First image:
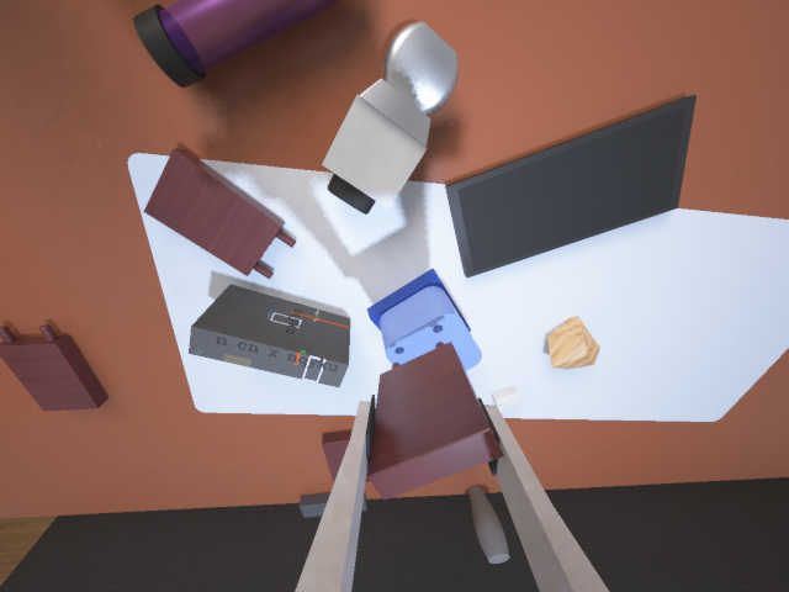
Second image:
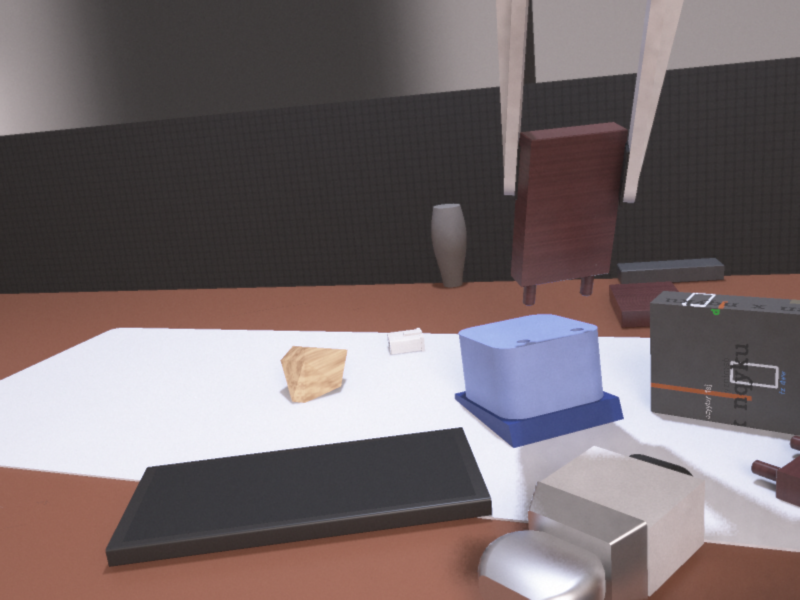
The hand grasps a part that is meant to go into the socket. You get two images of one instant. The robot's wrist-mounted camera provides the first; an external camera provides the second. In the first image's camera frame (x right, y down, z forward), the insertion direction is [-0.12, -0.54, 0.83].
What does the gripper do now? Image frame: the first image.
Tilt the part's rear end 4° right and 21° to the far side, pivoting on its tip. Twist it 5° counterclockwise, as seen from its rear end. Move the part 4 mm right and 5 mm to the far side. Then push it straight in.
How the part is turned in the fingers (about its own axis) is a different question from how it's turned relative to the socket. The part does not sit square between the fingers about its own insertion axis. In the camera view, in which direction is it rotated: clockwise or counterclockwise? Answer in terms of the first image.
Counterclockwise
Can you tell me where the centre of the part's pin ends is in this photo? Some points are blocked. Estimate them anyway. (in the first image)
[417, 356]
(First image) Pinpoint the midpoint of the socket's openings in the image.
[418, 339]
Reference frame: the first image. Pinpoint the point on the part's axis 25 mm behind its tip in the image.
[421, 380]
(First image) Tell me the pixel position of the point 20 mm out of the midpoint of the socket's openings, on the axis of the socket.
[427, 363]
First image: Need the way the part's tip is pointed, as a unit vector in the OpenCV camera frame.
[0.07, -0.26, 0.96]
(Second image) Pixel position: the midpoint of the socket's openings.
[550, 335]
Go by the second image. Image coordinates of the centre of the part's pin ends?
[557, 298]
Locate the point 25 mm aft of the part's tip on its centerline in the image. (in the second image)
[562, 247]
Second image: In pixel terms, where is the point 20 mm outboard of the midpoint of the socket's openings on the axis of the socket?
[546, 291]
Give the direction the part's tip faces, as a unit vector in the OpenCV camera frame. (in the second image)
[0.02, 0.87, 0.50]
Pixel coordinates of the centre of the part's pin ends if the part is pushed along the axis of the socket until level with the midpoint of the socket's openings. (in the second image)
[561, 336]
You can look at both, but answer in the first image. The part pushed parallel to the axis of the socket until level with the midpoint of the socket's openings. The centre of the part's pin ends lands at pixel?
[411, 336]
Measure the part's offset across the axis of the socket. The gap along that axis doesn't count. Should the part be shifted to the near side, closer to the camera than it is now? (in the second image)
No
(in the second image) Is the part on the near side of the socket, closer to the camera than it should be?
Yes
